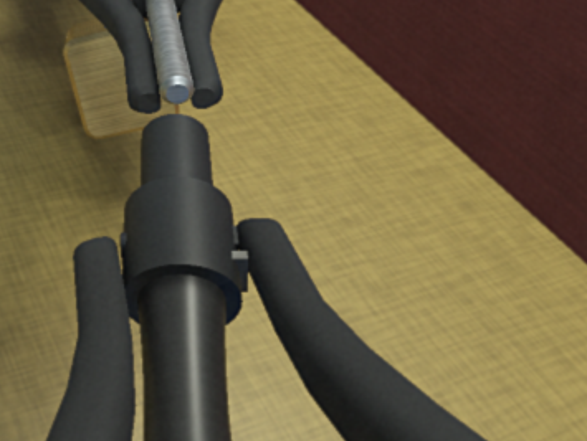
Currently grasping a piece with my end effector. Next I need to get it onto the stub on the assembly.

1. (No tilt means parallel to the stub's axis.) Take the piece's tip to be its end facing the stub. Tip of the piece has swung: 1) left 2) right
2
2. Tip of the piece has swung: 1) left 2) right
2
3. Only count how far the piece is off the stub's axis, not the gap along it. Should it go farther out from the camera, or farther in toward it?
Farther out from the camera, 2.9 mm.
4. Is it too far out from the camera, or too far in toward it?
Too far in toward the camera, 2.9 mm.
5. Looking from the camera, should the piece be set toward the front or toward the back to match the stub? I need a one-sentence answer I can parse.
It should be set toward the back.
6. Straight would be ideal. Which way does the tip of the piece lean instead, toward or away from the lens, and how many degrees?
Toward the lens, 6.4°
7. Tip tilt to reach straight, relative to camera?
6.4° away from the camera.
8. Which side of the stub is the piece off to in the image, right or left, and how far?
Left, 1.7 mm
